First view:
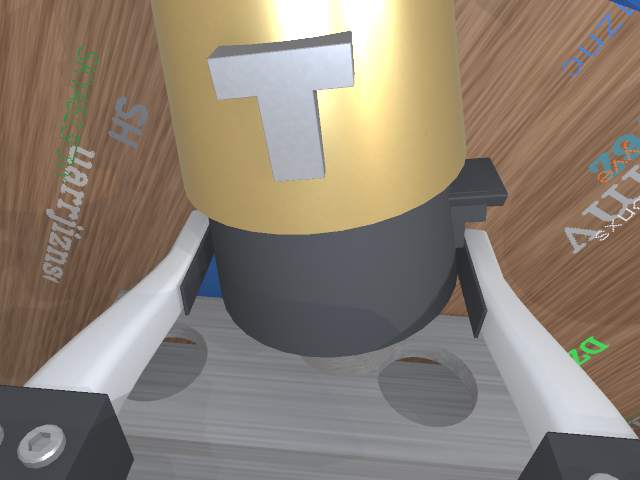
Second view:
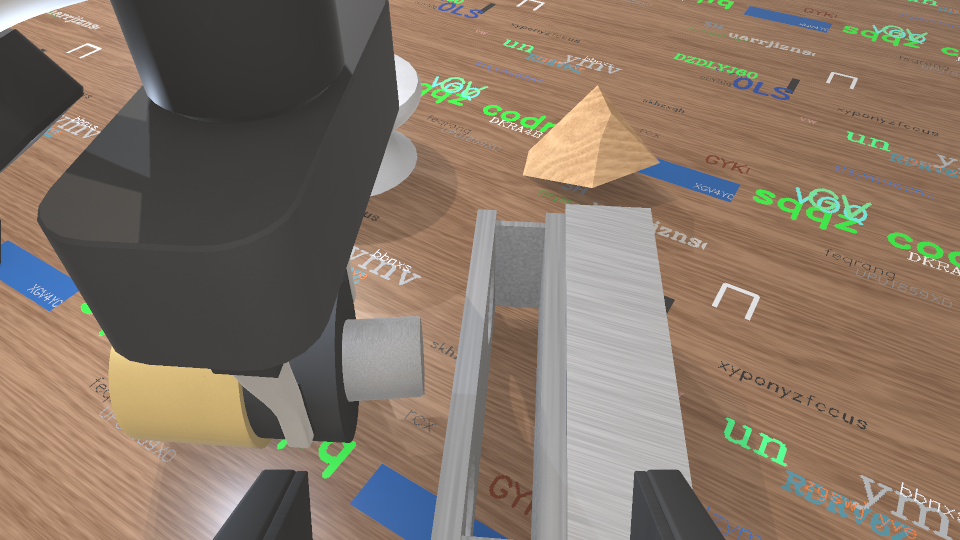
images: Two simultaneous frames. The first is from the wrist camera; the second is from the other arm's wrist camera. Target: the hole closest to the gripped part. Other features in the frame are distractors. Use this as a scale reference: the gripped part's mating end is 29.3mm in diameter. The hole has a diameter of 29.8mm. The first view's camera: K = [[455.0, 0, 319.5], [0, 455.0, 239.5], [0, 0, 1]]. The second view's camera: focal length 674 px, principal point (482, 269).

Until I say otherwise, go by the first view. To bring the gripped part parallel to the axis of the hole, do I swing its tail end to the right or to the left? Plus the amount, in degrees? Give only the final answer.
9 degrees right
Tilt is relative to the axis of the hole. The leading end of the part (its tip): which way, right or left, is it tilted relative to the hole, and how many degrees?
Right, 9°
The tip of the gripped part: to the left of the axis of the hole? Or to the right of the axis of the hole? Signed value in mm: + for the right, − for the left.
-25
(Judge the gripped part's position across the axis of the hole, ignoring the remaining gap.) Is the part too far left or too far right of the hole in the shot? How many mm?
Left, 25 mm
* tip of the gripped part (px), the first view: (346, 335)
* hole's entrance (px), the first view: (427, 381)
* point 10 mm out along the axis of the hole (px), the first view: (433, 359)
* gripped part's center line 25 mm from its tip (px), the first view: (337, 268)
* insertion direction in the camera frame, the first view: [-0.04, 0.80, 0.60]
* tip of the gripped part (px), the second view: (422, 355)
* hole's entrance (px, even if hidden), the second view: (472, 304)
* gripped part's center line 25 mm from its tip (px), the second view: (353, 360)
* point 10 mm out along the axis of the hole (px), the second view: (446, 303)
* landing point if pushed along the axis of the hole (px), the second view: (465, 358)
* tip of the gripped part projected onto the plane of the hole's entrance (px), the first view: (342, 370)
